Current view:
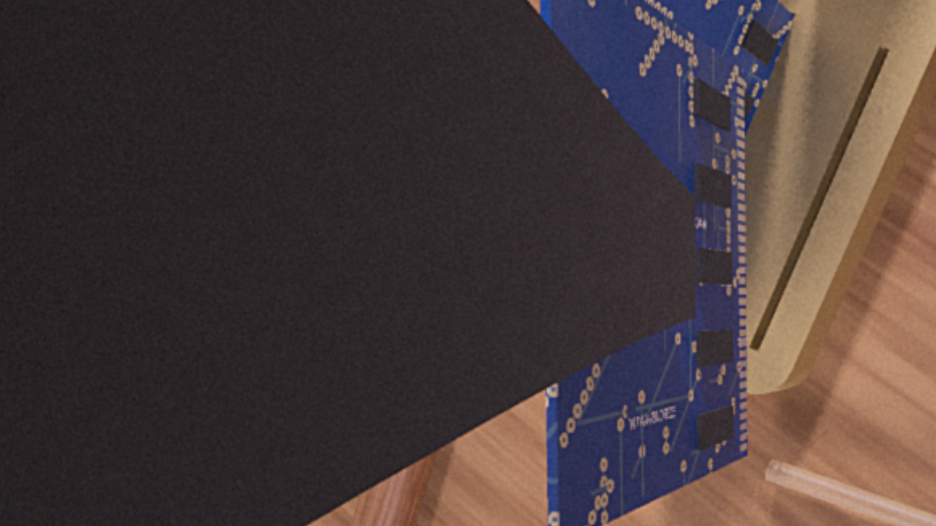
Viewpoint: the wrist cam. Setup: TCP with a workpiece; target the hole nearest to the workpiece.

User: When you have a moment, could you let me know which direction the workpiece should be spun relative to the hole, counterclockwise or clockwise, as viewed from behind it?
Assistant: Clockwise
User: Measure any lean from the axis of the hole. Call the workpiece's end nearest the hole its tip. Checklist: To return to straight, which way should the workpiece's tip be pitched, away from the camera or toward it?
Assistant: The tip should be pitched 2° toward the camera.
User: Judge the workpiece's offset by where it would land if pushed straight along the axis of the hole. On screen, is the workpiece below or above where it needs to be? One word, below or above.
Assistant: below
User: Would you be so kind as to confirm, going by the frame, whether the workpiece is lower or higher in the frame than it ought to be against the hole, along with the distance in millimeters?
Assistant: Lower, 16.8 mm
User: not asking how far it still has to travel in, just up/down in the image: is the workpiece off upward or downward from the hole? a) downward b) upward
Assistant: a
